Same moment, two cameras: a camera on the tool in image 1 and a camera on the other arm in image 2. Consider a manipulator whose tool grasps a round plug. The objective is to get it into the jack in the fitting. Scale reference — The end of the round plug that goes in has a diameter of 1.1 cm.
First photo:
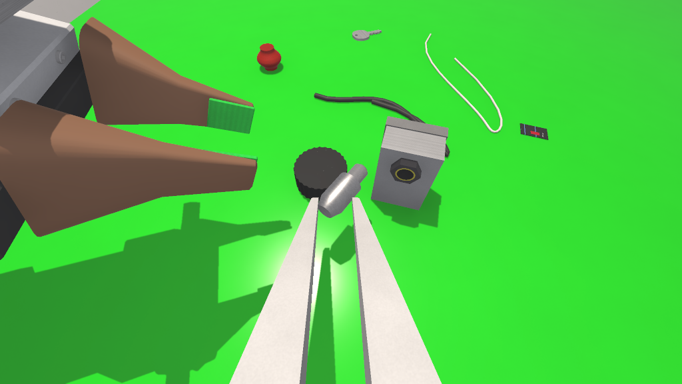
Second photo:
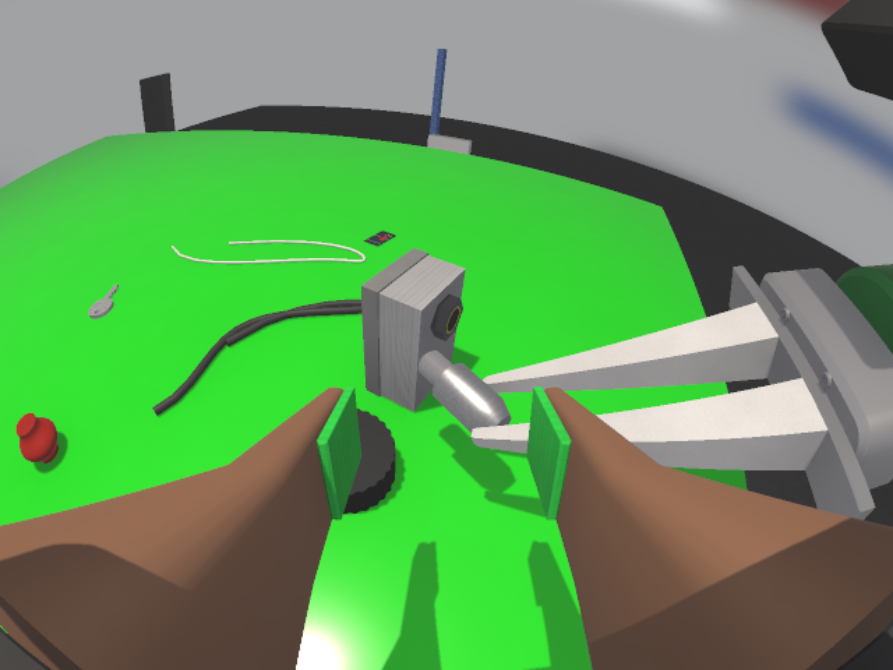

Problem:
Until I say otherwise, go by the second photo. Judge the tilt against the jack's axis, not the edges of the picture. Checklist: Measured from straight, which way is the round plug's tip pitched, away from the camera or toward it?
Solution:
The tip is pitched 15° away from the camera.
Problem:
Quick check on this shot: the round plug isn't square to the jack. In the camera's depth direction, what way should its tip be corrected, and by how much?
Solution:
Toward the camera, 15°
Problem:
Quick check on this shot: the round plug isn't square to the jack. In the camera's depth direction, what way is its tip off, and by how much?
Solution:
Away from the camera, 15°
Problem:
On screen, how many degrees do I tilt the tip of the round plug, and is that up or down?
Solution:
15°, down
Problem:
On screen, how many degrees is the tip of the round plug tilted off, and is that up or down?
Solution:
15°, up
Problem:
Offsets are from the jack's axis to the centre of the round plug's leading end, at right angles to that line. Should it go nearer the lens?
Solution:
No
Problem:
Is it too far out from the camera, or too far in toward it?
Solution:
Too far in toward the camera, 21.3 mm.
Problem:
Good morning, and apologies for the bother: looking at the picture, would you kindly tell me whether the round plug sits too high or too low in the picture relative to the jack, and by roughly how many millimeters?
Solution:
Too low, by 19.7 mm
